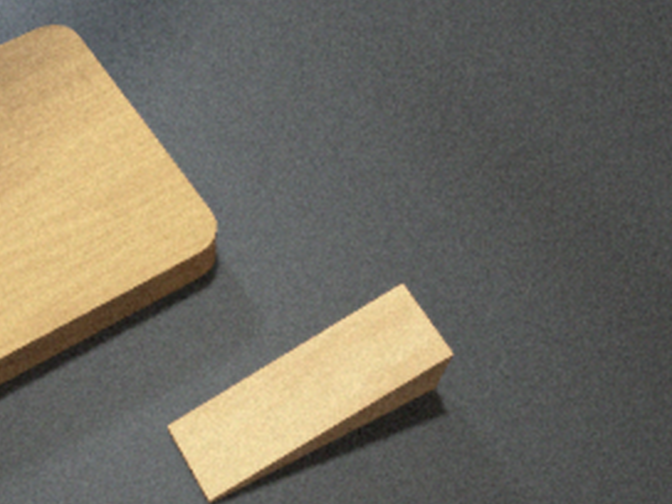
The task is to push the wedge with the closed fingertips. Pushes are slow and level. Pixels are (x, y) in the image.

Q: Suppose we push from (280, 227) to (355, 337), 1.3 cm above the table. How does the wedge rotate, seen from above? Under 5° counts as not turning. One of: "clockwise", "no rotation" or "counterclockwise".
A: clockwise
